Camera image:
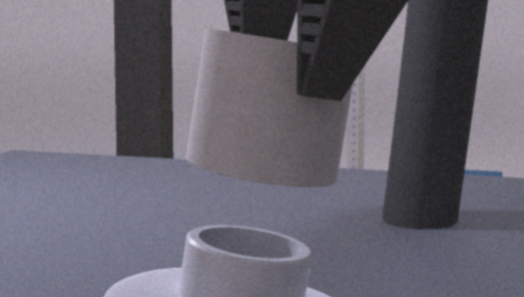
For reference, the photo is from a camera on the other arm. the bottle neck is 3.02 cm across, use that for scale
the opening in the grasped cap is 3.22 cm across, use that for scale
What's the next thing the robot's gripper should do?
It's lined up and straight, so push it straight on.

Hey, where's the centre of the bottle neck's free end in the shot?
(250, 241)

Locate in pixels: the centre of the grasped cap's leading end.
(261, 169)

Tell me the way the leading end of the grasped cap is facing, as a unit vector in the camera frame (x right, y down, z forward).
[-0.16, 0.98, 0.07]

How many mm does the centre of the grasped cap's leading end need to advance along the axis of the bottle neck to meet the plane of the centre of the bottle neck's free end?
18 mm

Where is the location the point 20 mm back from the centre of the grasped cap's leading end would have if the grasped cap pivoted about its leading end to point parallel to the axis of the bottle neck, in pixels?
(274, 85)

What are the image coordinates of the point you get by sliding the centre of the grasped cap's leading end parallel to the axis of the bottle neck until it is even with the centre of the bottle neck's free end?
(250, 241)
